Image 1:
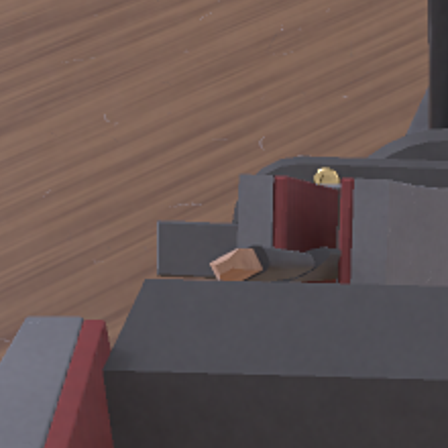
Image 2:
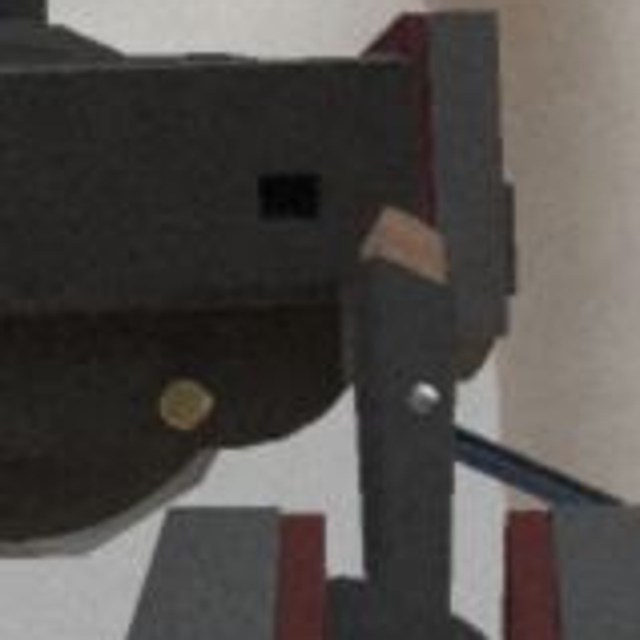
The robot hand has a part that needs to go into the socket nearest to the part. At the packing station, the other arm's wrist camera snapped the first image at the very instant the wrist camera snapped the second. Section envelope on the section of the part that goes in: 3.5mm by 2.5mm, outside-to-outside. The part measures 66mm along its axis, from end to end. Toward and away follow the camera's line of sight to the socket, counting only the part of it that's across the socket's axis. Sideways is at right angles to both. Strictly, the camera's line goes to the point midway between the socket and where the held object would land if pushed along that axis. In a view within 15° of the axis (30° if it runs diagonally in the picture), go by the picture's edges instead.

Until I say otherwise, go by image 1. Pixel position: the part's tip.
(224,266)
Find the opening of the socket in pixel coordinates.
(243,360)
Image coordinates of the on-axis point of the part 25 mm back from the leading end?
(281,265)
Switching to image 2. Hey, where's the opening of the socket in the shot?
(289,198)
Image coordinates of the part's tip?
(402,222)
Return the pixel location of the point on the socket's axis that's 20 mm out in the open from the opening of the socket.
(311,222)
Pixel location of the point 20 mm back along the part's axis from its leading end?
(405,429)
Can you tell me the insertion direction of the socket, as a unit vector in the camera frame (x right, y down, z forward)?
[-0.09, -0.23, 0.97]
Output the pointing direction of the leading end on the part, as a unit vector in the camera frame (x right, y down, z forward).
[0.00, -0.63, 0.78]
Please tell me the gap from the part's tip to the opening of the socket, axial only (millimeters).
19
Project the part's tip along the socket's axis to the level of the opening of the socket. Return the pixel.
(371,199)
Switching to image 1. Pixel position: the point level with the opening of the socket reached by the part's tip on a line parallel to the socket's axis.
(189,361)
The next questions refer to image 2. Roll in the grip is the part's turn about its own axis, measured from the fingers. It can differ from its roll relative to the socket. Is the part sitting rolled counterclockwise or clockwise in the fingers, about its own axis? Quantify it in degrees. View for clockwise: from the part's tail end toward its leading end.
28.5 degrees clockwise
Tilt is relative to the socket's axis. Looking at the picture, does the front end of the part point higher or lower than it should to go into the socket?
higher
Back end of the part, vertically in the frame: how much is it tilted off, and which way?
25.7°, down
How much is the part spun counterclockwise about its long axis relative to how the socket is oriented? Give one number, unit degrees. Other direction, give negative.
-28.8
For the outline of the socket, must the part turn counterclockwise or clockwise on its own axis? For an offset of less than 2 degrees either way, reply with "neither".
counterclockwise
